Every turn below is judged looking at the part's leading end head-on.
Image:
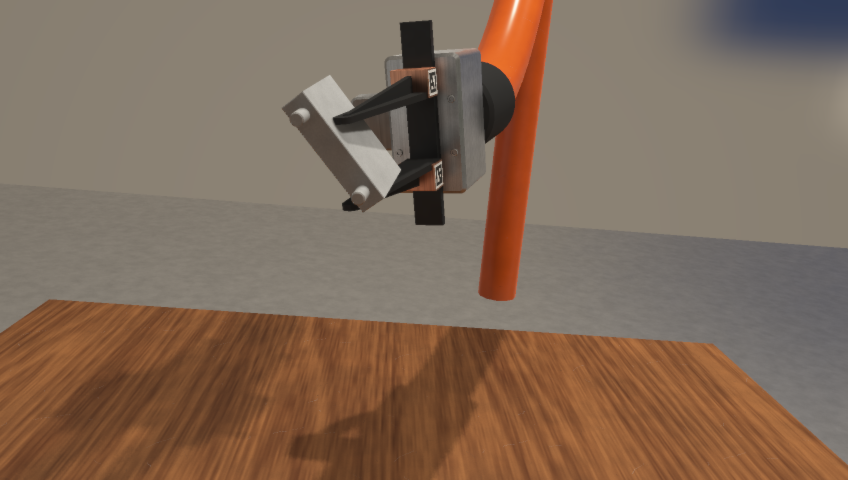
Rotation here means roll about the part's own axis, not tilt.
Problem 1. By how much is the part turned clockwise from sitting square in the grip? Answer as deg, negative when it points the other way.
-32
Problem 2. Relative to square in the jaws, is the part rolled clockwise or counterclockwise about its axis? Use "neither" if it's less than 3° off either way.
Counterclockwise
